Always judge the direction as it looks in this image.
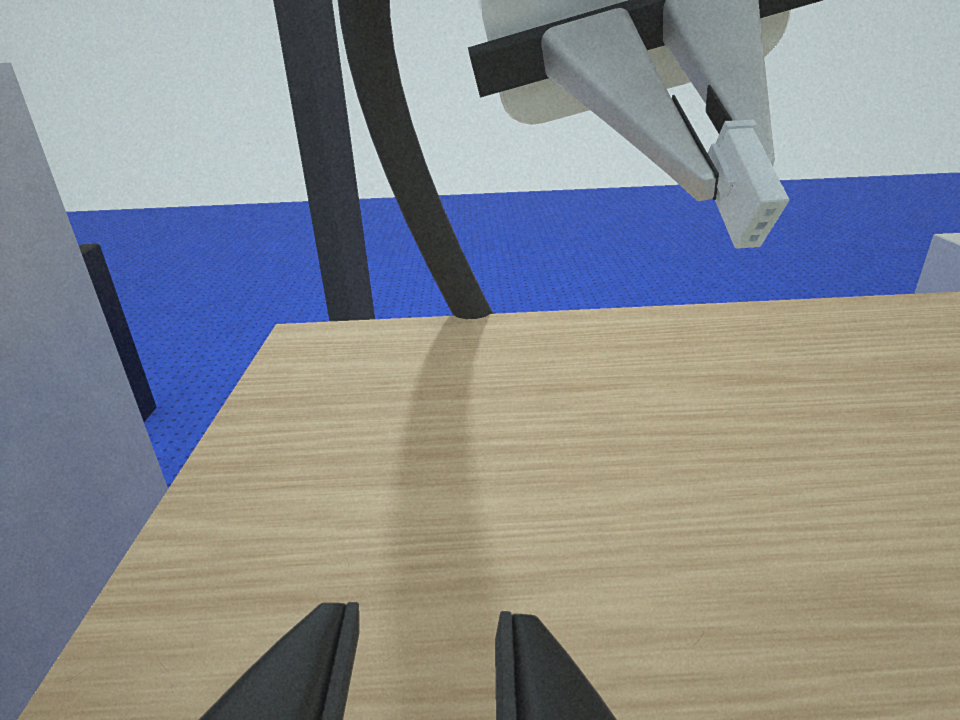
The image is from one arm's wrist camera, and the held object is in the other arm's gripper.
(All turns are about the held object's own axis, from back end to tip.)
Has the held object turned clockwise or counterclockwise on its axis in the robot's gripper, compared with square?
clockwise
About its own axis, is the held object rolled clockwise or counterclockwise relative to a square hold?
clockwise
